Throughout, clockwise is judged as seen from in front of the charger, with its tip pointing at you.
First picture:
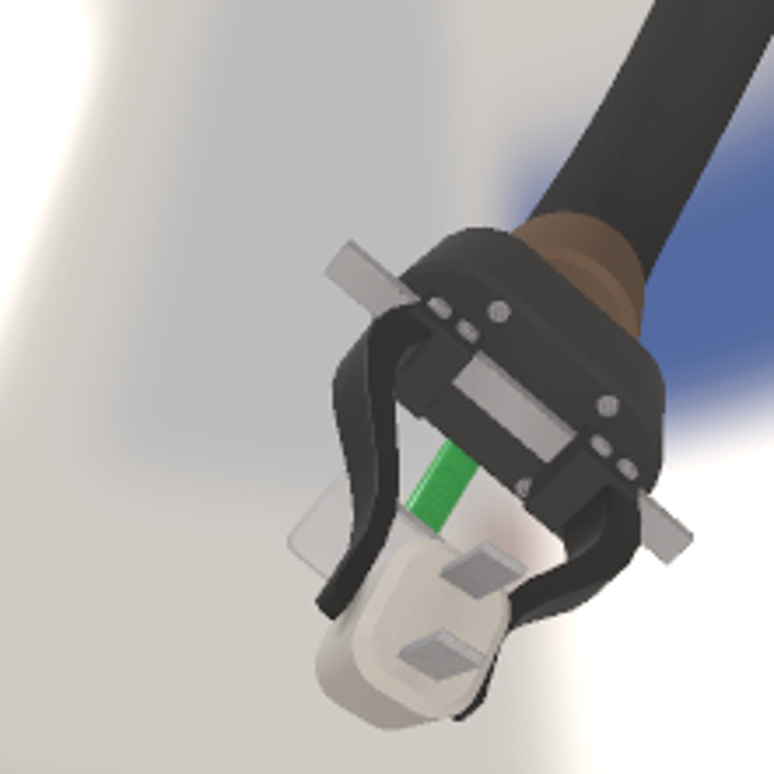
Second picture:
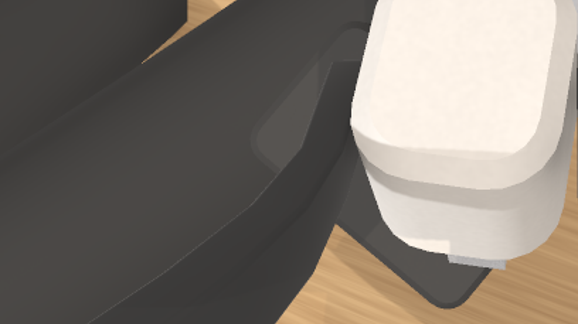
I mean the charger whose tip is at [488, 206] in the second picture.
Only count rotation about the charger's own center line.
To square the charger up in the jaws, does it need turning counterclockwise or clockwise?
Clockwise
